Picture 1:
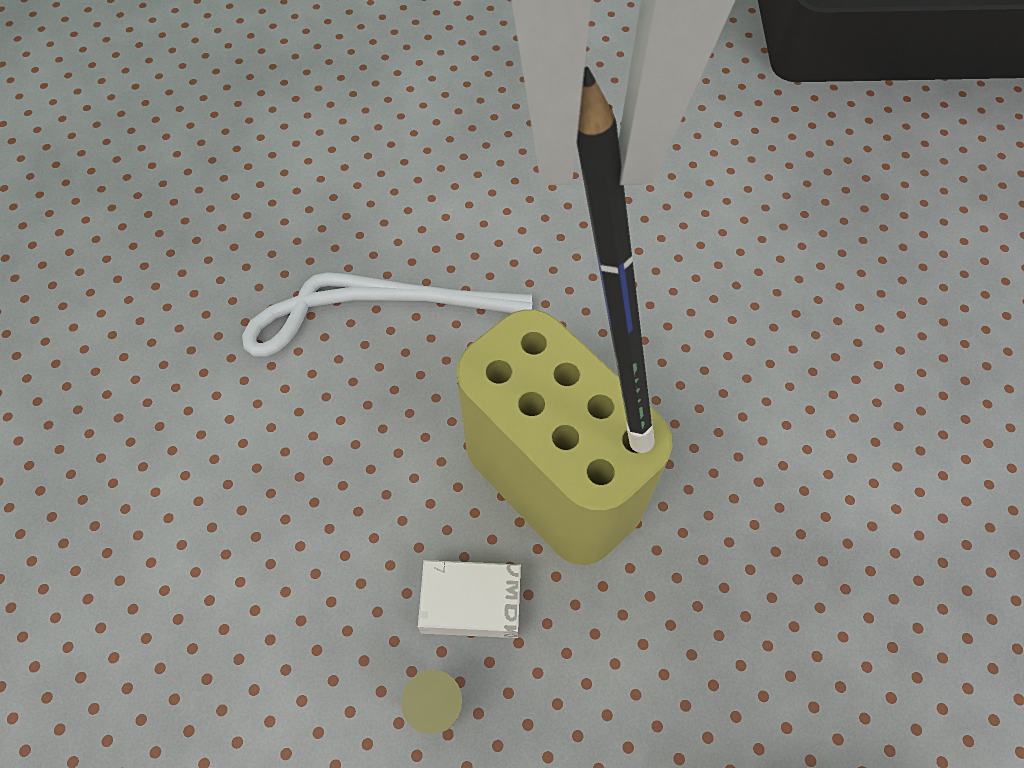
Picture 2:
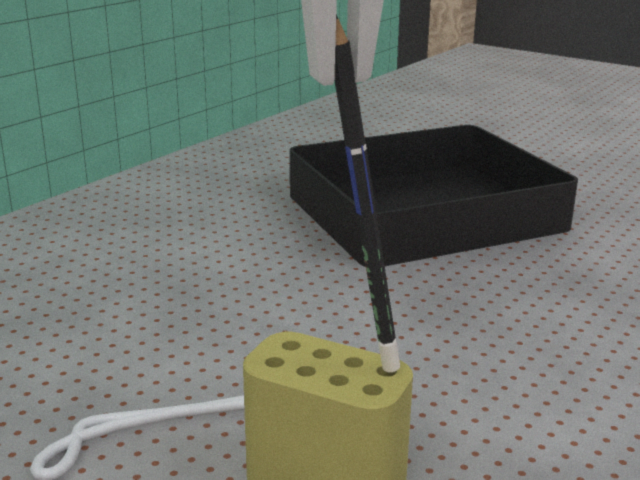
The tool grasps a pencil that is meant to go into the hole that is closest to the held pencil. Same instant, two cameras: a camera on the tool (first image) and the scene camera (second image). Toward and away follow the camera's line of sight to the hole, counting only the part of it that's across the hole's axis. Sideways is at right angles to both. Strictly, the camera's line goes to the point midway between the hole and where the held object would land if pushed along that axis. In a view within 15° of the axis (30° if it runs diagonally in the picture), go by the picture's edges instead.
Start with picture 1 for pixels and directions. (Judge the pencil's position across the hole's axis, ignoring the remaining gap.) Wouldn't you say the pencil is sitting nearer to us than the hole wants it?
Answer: Yes
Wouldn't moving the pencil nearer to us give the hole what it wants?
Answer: No
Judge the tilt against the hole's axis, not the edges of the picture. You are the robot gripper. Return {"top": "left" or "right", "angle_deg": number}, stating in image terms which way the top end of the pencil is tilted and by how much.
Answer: {"top": "left", "angle_deg": 10}
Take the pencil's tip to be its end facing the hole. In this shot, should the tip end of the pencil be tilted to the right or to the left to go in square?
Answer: It should be tilted to the left.
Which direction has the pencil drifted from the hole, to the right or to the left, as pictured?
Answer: It has drifted to the right.
